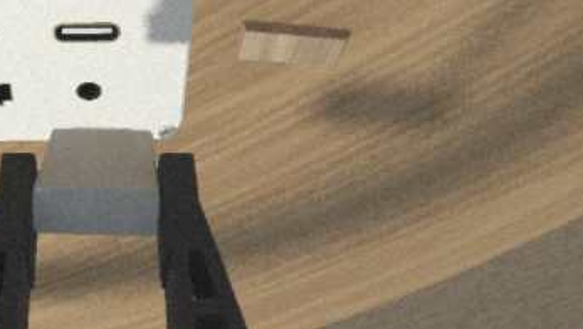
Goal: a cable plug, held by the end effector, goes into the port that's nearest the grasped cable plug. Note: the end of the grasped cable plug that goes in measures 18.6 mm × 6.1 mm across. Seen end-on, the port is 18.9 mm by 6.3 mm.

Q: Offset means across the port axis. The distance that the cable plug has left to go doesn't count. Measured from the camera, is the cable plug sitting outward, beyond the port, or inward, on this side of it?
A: Outward
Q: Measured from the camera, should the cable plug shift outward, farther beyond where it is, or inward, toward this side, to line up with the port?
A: Inward
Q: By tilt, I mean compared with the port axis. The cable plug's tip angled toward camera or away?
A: away
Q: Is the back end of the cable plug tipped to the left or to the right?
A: left
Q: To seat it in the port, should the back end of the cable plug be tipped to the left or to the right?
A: right
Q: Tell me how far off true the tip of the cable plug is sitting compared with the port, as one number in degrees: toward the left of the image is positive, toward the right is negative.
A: -2.5°
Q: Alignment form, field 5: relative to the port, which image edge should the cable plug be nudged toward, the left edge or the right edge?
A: Left edge
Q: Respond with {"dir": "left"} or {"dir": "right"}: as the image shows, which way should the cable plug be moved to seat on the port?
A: {"dir": "left"}
